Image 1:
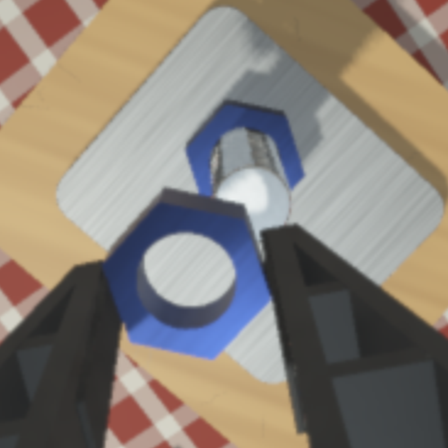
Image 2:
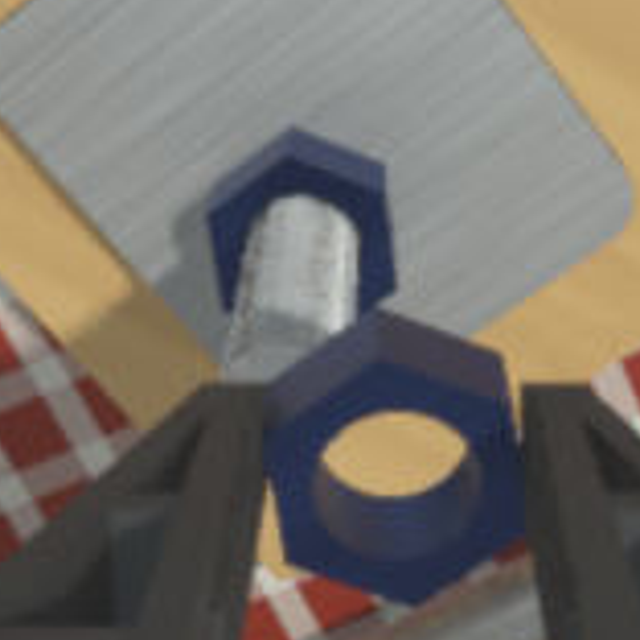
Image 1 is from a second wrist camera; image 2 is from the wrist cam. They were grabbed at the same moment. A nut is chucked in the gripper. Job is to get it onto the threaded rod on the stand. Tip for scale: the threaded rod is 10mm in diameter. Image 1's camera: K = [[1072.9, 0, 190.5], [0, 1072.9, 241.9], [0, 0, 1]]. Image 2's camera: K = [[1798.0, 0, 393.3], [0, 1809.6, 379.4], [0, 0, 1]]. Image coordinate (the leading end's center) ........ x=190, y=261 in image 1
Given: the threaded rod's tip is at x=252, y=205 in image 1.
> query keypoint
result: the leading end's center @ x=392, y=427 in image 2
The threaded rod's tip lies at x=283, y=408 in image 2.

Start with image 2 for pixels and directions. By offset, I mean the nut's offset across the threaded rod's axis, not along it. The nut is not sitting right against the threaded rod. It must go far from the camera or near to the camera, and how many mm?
Far from the camera, by 3.8 mm.
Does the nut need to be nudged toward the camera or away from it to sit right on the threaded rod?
Away from it
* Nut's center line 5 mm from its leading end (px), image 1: x=188, y=273
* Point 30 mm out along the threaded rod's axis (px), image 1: x=263, y=269
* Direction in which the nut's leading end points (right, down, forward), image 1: [0.05, -0.24, 0.97]
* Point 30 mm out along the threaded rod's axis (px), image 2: x=254, y=638
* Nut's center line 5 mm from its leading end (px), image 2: x=395, y=461
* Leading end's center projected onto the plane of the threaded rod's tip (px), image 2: x=392, y=369
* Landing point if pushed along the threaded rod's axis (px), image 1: x=192, y=242
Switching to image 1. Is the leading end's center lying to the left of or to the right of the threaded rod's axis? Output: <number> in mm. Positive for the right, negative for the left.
-7.3
